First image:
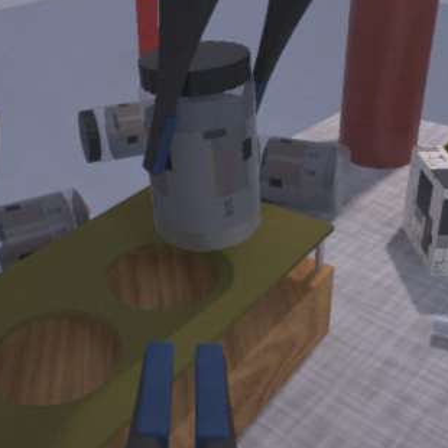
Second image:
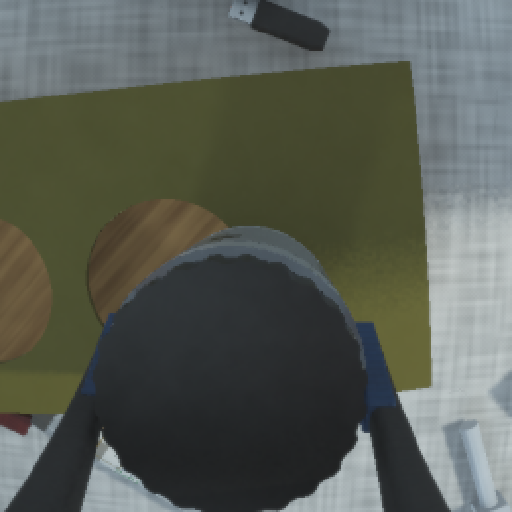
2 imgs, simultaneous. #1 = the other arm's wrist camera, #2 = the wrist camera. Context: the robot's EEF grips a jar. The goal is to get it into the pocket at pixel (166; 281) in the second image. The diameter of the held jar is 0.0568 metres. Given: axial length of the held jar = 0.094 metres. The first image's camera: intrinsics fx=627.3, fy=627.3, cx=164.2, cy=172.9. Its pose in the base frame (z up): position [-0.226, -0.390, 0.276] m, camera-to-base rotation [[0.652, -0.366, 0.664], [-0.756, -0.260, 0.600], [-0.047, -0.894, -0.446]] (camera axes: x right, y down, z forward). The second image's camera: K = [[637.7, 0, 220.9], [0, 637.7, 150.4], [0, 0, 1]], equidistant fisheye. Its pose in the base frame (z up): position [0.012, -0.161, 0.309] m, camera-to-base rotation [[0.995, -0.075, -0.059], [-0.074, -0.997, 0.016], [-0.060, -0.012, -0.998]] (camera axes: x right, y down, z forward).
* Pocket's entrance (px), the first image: (162, 273)
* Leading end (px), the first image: (207, 224)
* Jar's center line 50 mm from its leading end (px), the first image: (200, 139)
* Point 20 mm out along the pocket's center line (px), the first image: (160, 241)
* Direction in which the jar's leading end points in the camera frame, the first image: [0.10, 0.90, 0.43]
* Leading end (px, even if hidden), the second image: (249, 309)
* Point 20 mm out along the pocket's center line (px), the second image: (157, 292)
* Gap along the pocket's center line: 18.2 mm
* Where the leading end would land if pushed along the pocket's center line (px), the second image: (250, 297)
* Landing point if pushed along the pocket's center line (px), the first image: (208, 252)

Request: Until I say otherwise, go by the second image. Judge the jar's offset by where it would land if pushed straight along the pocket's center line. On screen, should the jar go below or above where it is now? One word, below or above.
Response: above

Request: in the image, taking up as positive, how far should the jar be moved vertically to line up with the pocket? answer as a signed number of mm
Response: +5.6 mm

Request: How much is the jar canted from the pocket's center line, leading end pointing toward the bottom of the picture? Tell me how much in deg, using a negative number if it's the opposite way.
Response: 3

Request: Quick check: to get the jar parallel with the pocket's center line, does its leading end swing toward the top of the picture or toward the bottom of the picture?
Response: Up

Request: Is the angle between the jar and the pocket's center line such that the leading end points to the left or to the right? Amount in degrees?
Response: Right, 1°

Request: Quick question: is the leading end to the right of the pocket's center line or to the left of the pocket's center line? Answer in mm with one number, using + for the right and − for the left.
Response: 30.6
